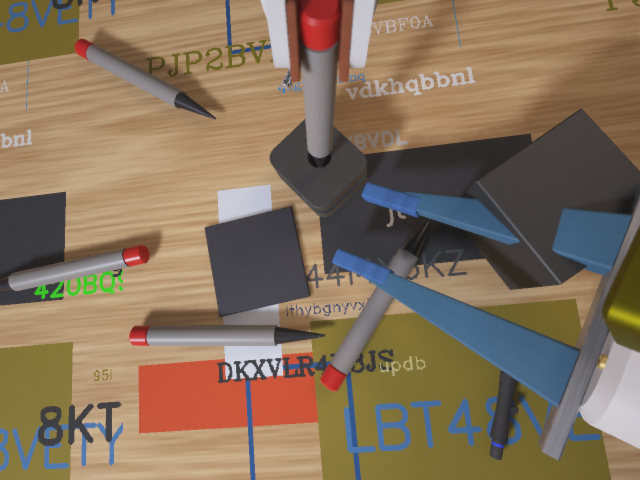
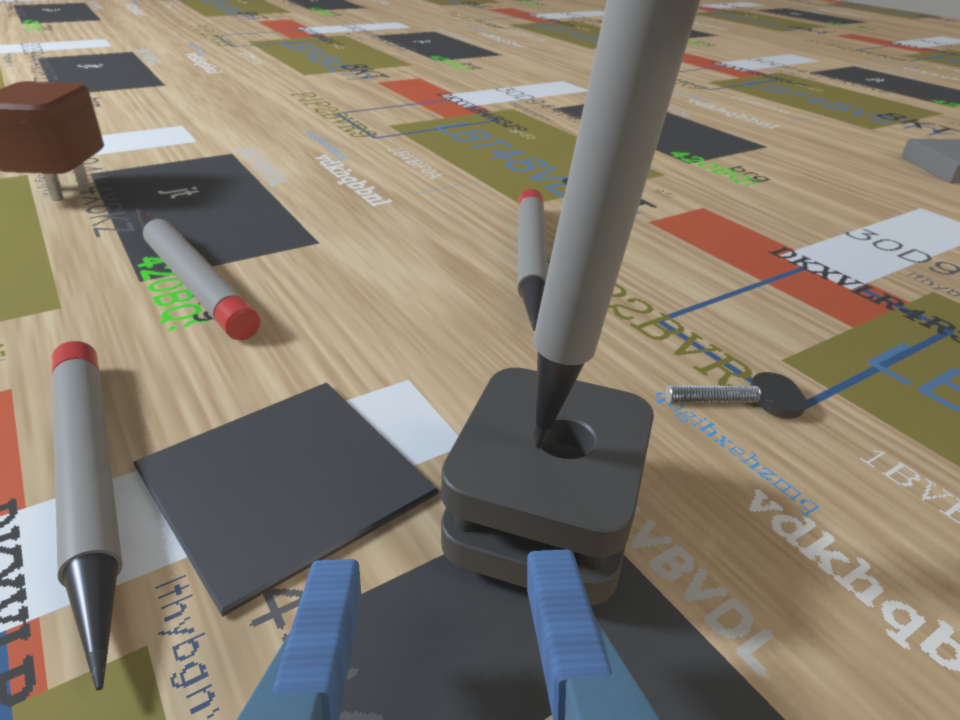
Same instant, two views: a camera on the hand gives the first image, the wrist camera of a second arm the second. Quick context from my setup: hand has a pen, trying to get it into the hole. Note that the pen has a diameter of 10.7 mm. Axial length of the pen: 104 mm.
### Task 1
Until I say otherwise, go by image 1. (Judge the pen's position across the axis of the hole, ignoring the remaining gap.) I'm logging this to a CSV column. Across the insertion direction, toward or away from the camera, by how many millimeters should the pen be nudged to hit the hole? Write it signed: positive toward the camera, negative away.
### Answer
-6

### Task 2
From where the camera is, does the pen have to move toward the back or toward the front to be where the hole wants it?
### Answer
back
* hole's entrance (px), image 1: (319, 155)
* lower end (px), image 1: (319, 168)
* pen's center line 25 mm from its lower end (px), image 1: (319, 146)
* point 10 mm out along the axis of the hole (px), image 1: (317, 148)
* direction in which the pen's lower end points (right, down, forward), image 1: [0.00, 0.19, 0.98]
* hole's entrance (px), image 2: (565, 437)
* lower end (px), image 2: (538, 446)
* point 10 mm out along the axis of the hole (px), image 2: (571, 397)
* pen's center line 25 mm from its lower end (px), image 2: (563, 347)
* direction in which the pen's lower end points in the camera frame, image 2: [-0.12, 0.76, 0.64]
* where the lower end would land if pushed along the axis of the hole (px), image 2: (538, 447)
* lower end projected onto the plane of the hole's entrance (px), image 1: (319, 168)

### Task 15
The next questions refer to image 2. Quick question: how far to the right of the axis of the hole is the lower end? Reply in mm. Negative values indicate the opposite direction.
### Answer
-5
